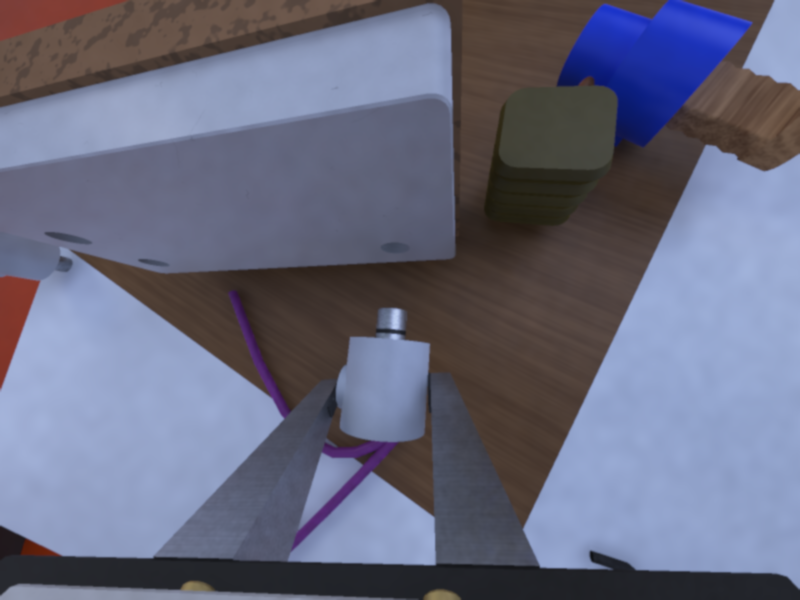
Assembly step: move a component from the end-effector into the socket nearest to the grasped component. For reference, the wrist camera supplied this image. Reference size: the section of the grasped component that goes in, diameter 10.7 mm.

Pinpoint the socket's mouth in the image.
[395, 248]

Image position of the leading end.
[392, 310]

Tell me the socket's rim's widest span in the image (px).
30

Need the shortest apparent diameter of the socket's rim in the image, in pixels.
11

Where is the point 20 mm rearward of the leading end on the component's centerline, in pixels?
[387, 366]

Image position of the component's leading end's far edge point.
[392, 312]

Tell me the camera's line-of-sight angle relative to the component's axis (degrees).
81

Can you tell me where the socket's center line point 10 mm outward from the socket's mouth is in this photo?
[394, 272]

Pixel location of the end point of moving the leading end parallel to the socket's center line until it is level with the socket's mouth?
[394, 245]

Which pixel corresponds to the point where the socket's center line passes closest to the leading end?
[394, 311]

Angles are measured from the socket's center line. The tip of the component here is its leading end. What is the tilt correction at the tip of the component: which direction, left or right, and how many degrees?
Left, 4°

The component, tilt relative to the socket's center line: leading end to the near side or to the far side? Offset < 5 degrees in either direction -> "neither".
neither

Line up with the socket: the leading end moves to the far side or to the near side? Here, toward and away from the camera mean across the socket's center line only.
far side

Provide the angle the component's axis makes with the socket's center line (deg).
4
